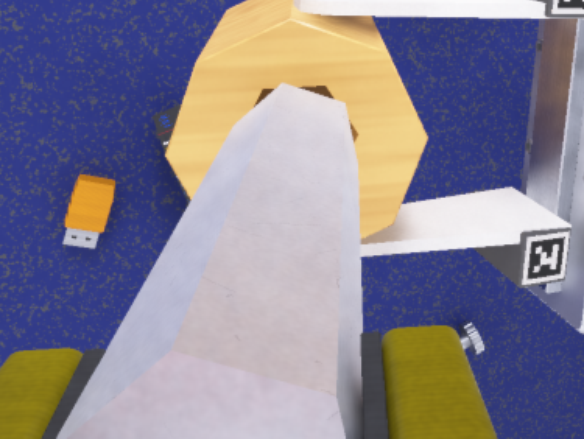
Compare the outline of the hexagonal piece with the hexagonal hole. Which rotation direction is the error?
Clockwise

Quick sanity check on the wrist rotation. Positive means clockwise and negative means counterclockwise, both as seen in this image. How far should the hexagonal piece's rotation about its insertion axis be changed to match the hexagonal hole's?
-21°

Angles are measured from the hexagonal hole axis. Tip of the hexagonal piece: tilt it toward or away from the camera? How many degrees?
Toward, 3°

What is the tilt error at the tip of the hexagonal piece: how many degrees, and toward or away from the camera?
3° away from the camera

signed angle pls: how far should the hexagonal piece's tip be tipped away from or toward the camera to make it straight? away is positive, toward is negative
-3°

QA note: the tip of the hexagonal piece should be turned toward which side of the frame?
Left

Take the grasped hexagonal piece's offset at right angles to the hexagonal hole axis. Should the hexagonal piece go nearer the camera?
No
